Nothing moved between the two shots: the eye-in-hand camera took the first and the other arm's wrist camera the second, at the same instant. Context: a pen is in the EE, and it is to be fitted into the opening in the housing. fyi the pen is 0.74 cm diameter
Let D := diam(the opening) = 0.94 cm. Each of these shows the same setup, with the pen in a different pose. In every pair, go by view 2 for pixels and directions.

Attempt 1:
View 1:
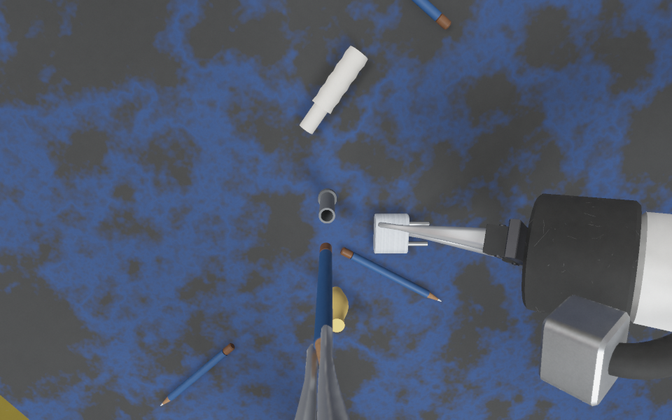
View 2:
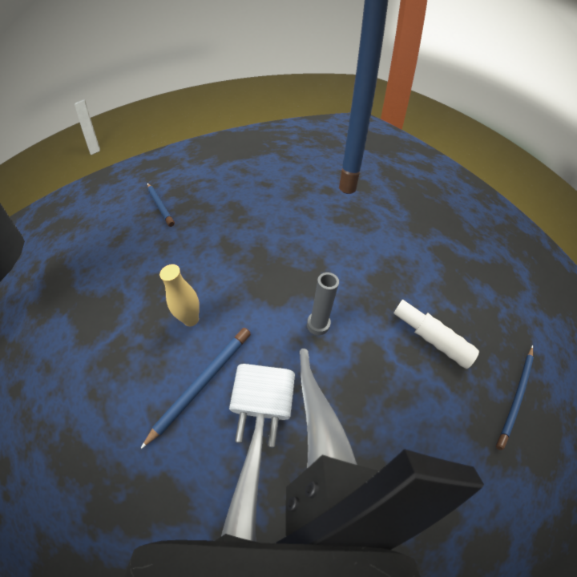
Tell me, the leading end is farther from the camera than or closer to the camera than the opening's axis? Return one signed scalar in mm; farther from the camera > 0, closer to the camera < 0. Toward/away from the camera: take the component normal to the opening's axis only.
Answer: 0.0
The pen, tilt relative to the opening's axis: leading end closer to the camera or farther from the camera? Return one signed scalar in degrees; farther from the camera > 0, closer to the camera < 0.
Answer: 0.0
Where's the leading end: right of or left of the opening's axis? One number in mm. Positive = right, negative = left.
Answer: 0.0

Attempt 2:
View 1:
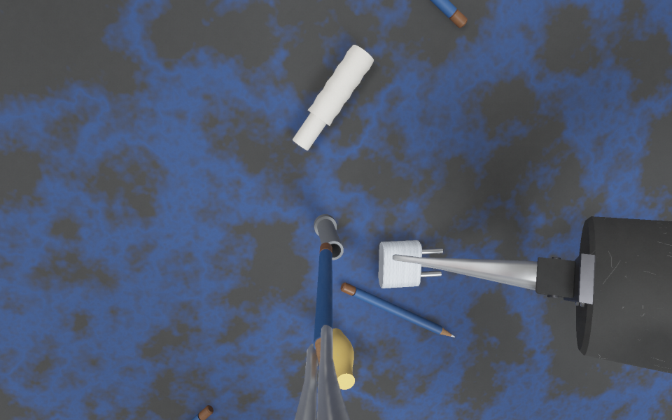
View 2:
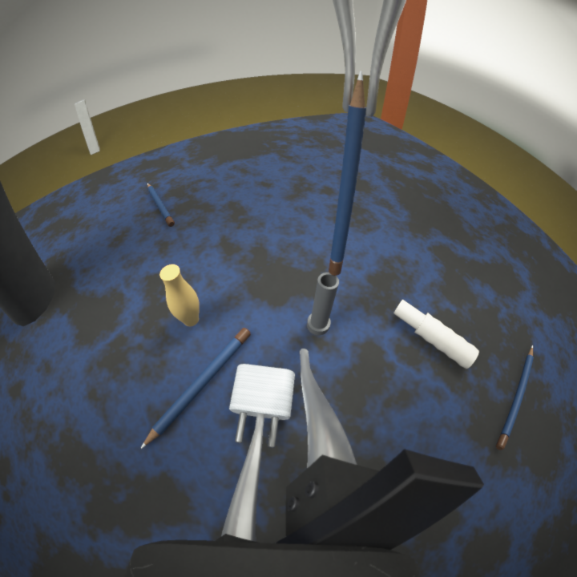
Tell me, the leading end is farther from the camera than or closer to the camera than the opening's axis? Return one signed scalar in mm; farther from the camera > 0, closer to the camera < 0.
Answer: +5.3
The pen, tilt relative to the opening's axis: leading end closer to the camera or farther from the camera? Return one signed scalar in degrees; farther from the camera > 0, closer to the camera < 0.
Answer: -6.5
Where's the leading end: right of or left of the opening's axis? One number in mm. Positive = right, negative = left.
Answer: +2.3

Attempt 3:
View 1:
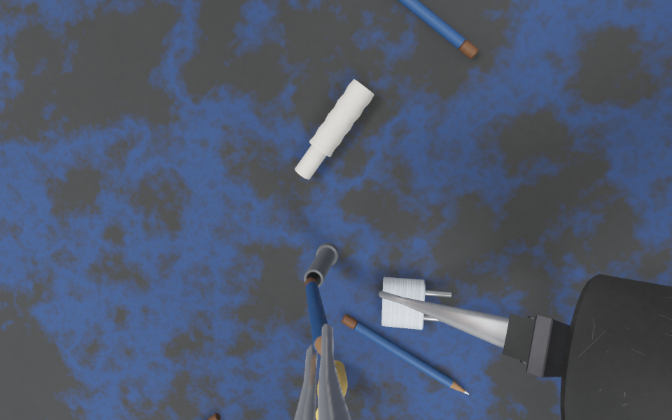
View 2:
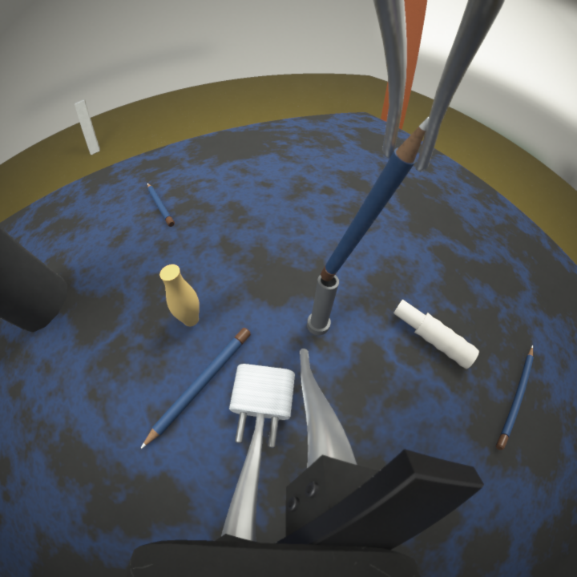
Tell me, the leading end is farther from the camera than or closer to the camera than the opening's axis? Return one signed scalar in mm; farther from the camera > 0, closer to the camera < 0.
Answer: +0.9
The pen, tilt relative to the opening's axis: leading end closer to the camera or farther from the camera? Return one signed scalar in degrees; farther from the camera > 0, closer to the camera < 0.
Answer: +14.3
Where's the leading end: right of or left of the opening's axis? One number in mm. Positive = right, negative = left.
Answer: -1.8
